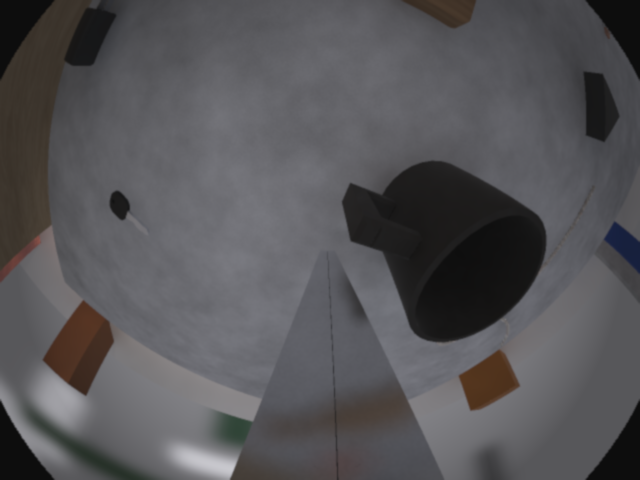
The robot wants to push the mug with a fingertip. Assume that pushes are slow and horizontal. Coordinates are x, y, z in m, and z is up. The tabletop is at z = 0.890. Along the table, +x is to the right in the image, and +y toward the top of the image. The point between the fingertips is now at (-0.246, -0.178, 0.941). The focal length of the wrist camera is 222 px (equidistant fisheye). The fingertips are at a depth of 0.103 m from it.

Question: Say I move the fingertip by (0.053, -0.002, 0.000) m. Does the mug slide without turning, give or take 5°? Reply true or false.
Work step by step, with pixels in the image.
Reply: The push goes from (327, 256) to (430, 258).
In the image, it goes mostly right.
The center of mass is at (443, 237). Projected to the push's height, it's at (458, 256).
The push's line passes through the center of mass.
Pushing right, through the center of mass, slides it with almost no turn.
Answer: true

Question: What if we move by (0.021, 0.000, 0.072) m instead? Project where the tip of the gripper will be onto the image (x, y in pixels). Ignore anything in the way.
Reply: (412, 414)

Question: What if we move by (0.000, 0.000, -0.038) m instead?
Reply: (325, 219)
